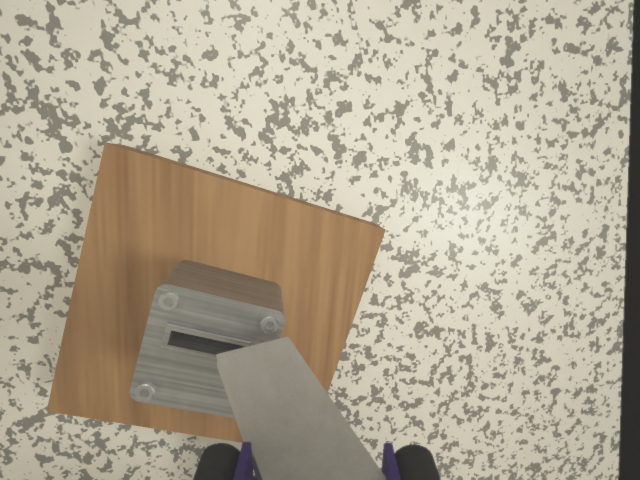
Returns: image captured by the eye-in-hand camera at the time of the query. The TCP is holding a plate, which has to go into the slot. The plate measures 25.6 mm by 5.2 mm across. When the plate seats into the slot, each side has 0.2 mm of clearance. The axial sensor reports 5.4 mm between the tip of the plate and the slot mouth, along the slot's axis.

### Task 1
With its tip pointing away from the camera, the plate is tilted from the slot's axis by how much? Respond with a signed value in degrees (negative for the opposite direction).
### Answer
-4

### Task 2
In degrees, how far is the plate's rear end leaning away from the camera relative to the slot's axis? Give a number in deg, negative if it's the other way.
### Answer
4

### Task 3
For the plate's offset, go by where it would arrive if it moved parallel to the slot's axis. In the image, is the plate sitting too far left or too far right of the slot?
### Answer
Right

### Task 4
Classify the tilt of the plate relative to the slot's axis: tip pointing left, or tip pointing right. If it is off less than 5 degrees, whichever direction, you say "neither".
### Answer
left

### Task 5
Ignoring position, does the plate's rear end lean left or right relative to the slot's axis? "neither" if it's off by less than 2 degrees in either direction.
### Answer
right

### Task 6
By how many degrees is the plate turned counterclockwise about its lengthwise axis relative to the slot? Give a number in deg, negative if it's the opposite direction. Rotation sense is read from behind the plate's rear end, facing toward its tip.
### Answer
17

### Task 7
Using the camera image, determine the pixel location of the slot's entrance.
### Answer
(206, 345)

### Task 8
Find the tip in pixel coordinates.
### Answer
(253, 350)

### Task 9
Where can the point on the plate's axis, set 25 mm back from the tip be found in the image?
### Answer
(279, 400)

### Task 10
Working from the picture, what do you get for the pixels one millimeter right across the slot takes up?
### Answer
2.9

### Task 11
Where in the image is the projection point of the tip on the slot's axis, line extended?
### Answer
(203, 353)

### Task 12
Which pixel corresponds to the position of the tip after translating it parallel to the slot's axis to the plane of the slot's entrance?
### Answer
(254, 343)

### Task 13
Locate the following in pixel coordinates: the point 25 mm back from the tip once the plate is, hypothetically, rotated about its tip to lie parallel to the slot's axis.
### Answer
(251, 395)
